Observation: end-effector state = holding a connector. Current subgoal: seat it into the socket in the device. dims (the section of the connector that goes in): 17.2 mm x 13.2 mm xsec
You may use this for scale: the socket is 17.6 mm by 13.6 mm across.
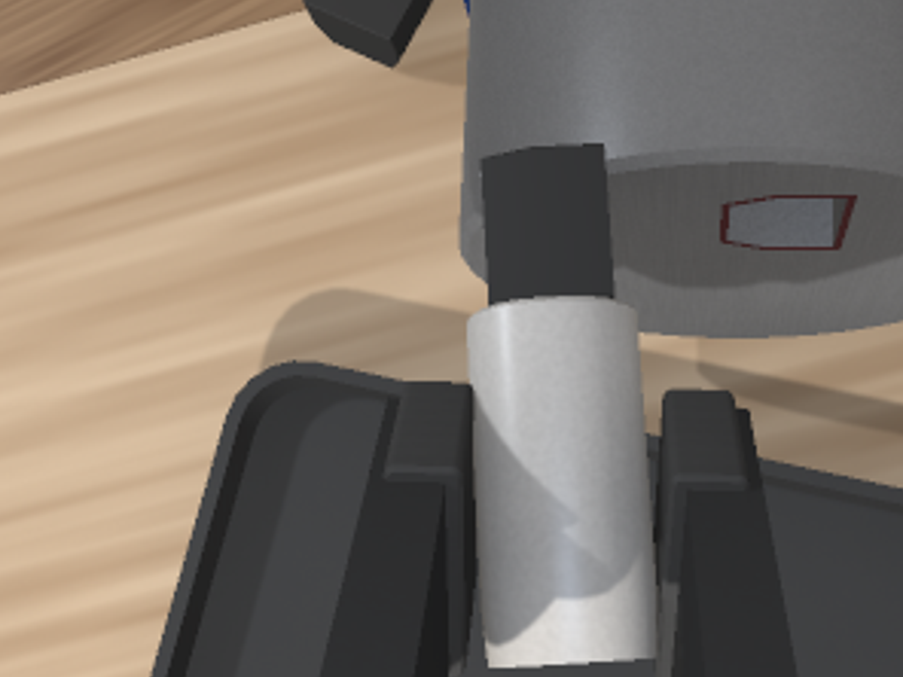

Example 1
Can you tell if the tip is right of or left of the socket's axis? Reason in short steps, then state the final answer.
Tip at (542, 173), socket at (784, 224)
Gap along the axis ≈ 1.1 mm
Pushed straight in, it lands at (543, 163)
Its miss has a component of 241.5 px left
Scale that way ≈ 8.56 px/mm
Offset = 241.5 / 8.56 = 28.2 mm
=> Left

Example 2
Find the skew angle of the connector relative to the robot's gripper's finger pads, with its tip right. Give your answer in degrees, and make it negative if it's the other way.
-5

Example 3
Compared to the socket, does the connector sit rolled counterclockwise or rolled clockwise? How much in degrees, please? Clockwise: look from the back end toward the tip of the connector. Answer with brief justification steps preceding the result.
Across its tip, its midline runs from (483, 176) to (601, 169)
Matched to the socket, that would run from (483, 178) to (601, 167)
So it's rolled about 5° clockwise
=> 5 degrees clockwise

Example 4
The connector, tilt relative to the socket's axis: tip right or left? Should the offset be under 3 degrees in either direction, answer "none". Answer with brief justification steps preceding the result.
Tip at (542, 173)
50 mm back along its center line: (570, 627)
If it were straight, that would be at (526, 627)
The difference has a component of 42.4 px right
At about 9.55 px/mm, that's 42.4 / 9.55 = 4.4 mm
Its back end leans asin(4.4 / 50) = 5° that way, so its tip points left
=> Left

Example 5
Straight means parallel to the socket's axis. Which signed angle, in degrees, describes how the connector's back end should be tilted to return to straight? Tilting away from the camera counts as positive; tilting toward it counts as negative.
-3°

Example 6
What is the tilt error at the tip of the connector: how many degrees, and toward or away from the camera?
3° toward the camera

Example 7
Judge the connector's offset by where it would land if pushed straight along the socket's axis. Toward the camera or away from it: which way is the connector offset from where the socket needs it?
Toward

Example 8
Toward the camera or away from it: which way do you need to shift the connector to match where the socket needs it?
Away

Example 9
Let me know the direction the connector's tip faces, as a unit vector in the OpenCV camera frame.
[-0.06, -0.98, 0.16]

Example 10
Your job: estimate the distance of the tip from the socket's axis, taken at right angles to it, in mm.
33.9

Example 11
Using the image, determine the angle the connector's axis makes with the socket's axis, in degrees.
6
